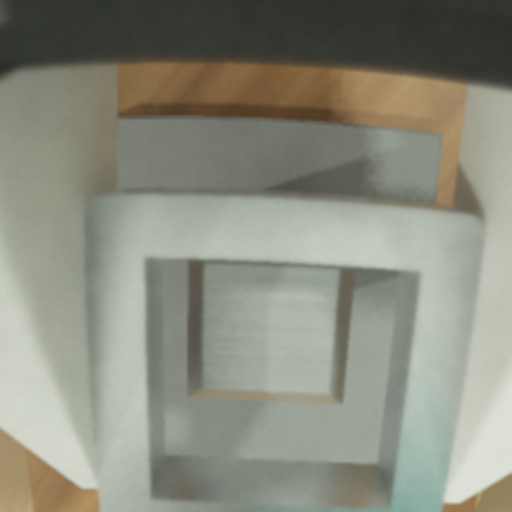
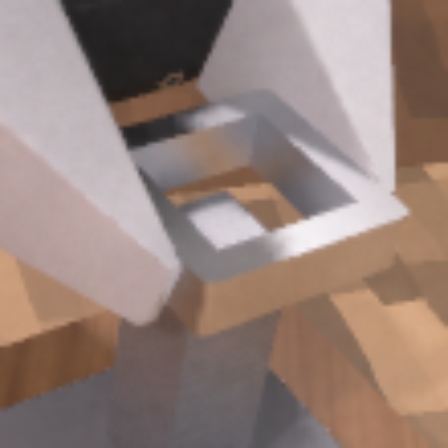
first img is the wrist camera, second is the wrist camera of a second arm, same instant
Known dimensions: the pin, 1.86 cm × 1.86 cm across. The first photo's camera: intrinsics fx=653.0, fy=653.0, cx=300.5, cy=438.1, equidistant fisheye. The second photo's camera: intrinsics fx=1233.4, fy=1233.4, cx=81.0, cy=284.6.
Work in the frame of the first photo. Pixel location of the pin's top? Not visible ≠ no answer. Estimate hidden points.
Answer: x=268, y=330
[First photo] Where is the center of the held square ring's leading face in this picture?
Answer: x=276, y=358
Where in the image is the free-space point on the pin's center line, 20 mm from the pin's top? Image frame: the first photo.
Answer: x=265, y=397
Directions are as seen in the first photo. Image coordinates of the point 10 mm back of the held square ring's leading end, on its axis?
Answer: x=276, y=390
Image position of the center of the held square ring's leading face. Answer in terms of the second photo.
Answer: x=230, y=229
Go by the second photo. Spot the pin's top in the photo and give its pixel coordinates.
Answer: x=213, y=229
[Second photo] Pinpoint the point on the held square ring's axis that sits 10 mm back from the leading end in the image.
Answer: x=239, y=178
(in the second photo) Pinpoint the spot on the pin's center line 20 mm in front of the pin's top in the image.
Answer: x=232, y=123
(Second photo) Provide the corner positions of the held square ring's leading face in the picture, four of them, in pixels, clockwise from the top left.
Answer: x=70, y=194, x=257, y=138, x=397, y=266, x=197, y=341
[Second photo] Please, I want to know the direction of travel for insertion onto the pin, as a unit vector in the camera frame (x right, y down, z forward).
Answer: [-0.06, 0.74, 0.67]
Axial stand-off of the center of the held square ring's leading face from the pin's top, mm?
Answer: 1.5 mm
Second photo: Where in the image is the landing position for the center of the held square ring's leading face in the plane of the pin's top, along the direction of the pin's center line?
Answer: x=228, y=237
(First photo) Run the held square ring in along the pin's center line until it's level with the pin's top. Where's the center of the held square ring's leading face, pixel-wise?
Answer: x=276, y=353
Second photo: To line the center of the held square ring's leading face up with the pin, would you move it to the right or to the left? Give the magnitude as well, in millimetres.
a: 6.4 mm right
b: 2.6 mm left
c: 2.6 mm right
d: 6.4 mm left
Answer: b
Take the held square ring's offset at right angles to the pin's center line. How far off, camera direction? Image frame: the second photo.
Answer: 1.4 mm too close to the camera.
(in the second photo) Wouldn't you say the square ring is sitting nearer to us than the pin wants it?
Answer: Yes
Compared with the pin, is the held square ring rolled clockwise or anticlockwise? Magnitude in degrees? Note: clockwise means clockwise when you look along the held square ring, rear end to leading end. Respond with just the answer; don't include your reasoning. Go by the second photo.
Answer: 0°
